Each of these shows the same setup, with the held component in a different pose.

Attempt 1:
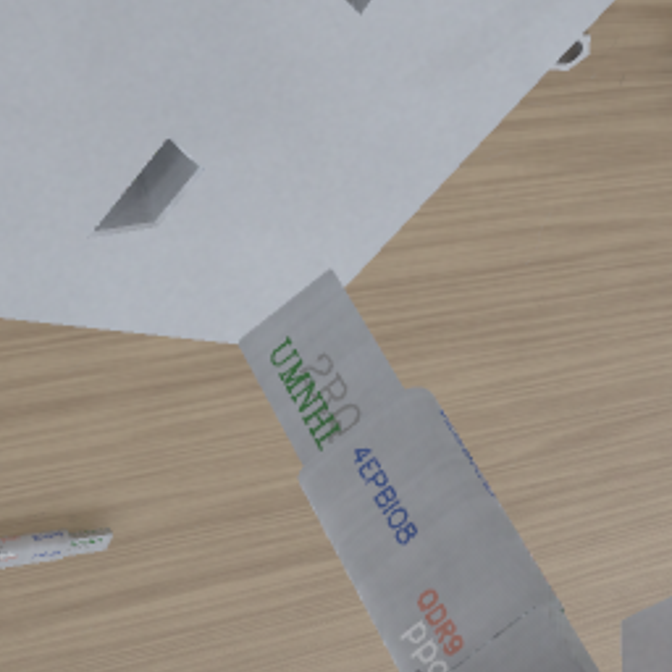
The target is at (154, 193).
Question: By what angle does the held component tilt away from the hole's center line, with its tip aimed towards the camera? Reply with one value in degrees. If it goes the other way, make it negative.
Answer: -3.5

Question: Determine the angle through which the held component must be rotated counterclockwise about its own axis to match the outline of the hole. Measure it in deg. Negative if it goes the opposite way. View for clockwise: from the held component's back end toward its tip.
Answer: 23.3

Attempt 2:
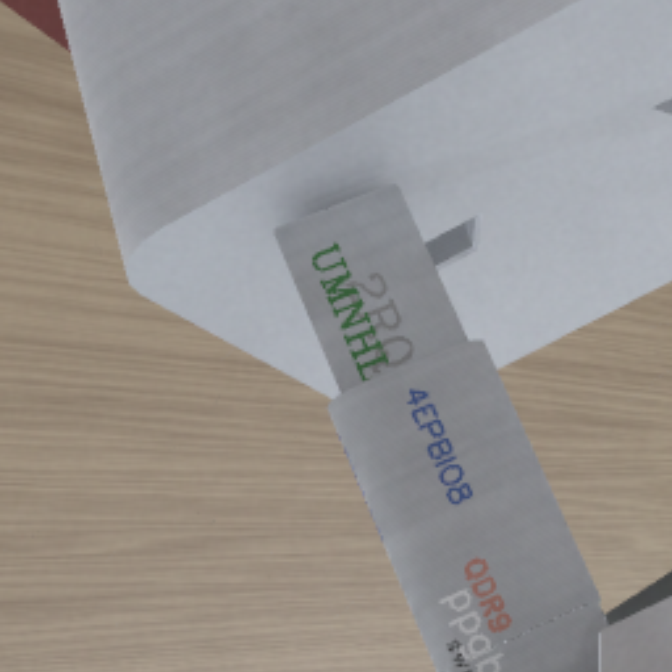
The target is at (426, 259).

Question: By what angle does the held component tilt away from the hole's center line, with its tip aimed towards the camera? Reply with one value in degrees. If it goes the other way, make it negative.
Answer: 9.8

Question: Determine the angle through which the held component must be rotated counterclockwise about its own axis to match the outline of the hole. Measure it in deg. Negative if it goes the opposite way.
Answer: 22.9

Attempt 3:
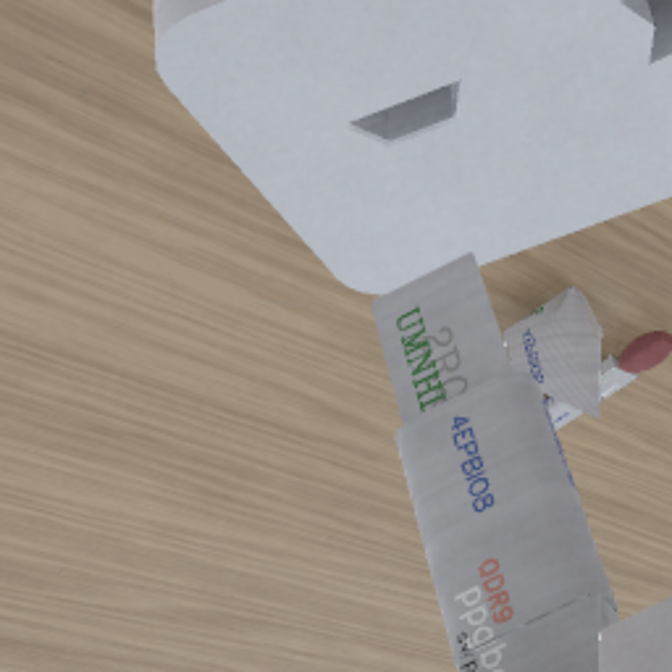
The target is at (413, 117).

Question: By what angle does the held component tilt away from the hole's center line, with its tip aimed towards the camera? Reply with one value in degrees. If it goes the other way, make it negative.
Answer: -4.5

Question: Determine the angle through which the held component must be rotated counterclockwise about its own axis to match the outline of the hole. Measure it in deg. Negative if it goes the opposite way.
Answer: -1.2

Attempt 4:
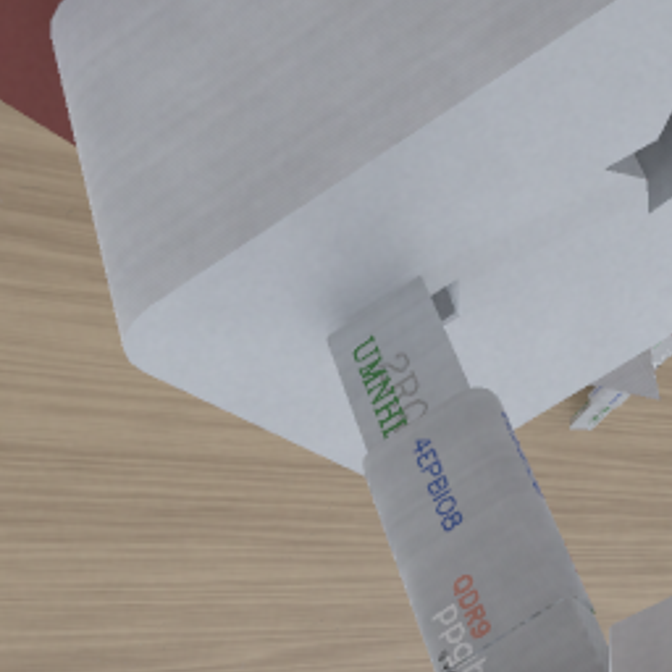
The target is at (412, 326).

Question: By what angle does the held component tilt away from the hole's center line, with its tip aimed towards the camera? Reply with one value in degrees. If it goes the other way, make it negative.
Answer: -8.2

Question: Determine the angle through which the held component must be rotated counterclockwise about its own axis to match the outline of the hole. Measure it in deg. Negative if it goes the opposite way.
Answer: 4.5

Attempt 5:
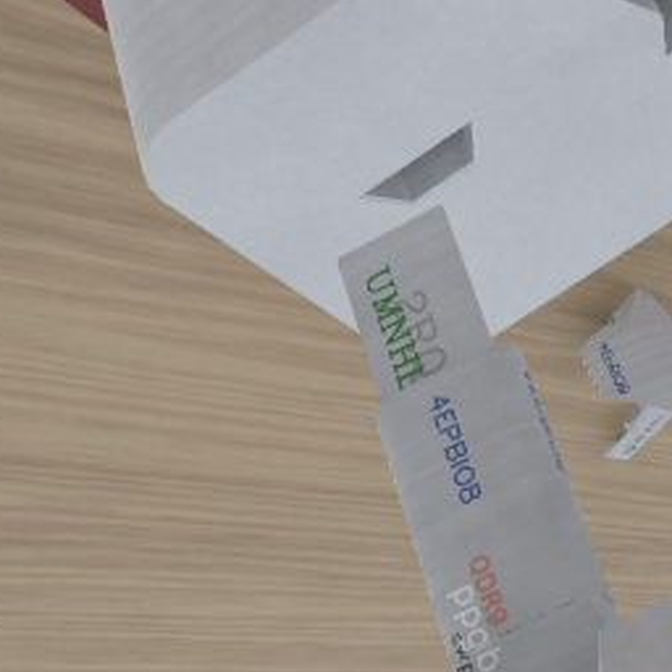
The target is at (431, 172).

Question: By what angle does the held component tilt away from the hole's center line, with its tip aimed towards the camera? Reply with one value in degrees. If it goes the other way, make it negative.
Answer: 8.2

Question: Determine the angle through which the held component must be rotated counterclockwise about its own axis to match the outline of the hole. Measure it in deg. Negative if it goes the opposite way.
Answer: 4.6

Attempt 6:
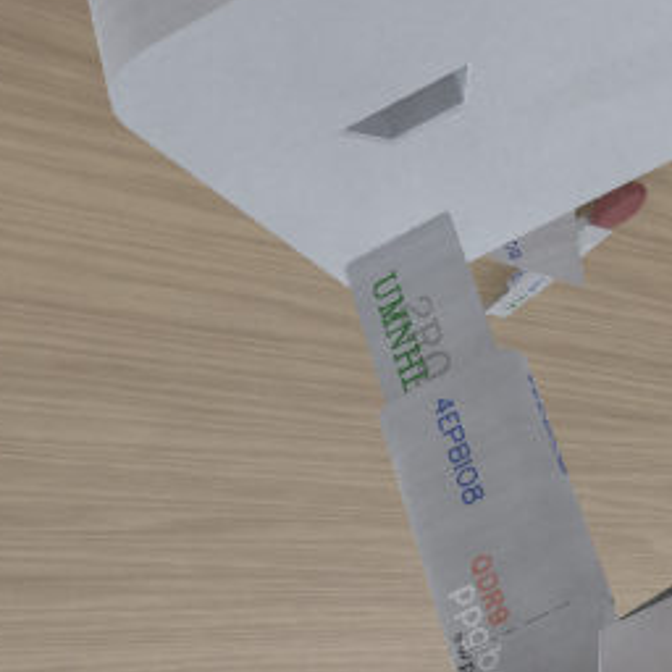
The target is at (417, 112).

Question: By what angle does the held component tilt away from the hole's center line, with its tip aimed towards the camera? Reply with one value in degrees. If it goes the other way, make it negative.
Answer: -2.1

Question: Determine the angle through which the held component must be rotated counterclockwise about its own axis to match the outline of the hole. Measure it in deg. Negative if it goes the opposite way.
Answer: 0.0

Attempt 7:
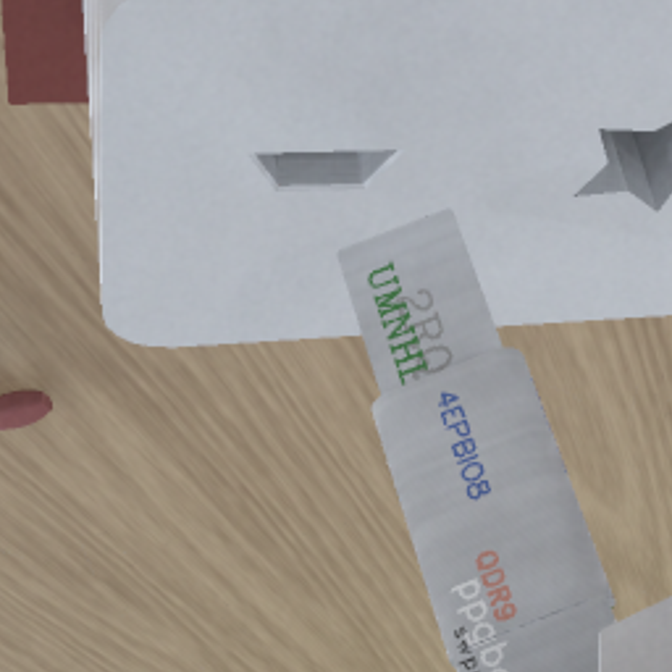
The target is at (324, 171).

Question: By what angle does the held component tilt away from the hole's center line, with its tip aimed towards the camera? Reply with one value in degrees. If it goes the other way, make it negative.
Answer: 3.0

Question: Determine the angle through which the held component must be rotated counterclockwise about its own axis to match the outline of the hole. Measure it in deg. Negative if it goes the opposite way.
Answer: -23.4
